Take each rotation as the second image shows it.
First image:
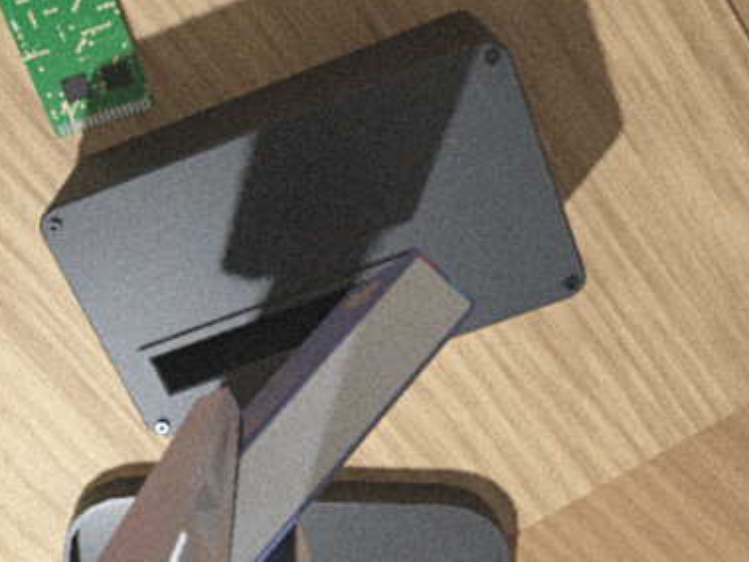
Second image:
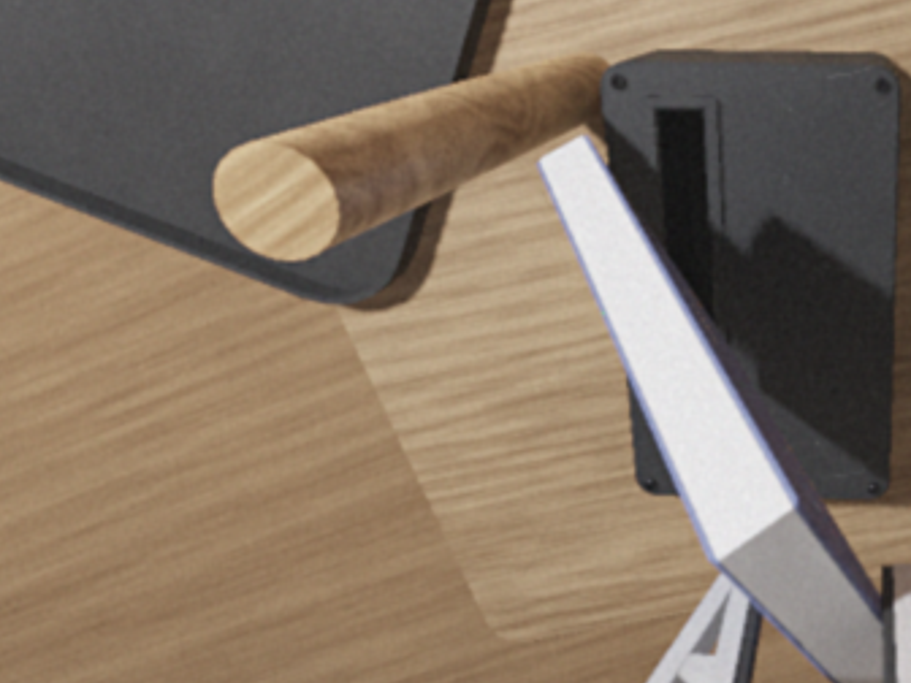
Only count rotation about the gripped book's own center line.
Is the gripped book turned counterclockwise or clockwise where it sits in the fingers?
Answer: counterclockwise
